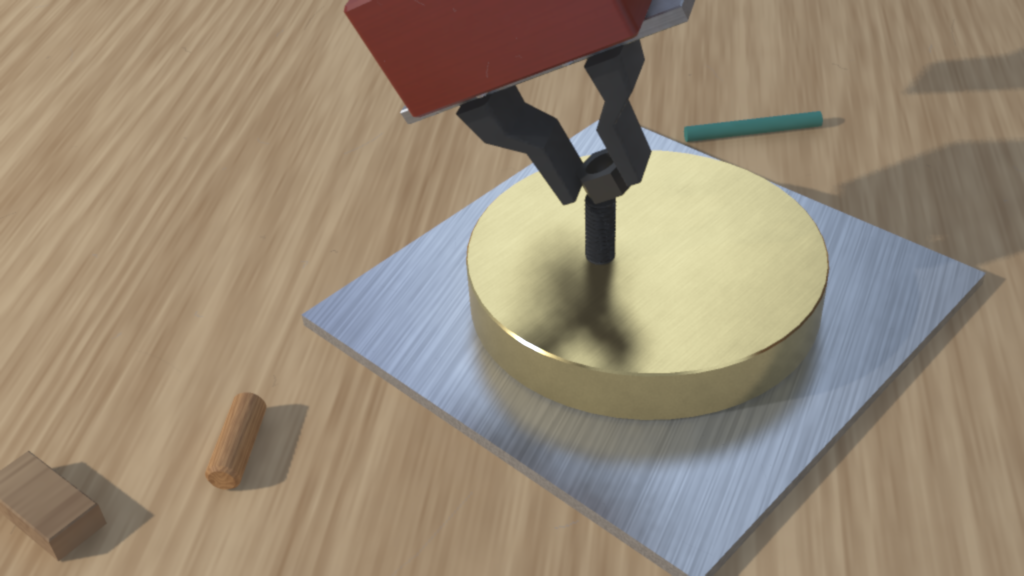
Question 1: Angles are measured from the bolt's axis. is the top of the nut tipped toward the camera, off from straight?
no
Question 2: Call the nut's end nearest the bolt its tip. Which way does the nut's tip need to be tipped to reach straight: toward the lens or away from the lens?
Away from the lens, by 5.2°.
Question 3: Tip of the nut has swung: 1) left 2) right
2
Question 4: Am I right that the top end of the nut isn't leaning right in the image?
Yes
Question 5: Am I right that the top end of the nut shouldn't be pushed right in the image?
No
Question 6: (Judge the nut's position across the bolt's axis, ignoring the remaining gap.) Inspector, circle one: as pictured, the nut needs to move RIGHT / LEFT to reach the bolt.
Left
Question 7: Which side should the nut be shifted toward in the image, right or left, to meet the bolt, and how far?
Left, 4.8 mm
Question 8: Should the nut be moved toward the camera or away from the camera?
away from the camera
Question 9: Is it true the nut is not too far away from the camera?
Yes
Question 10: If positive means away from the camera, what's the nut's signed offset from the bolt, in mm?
-1.2 mm
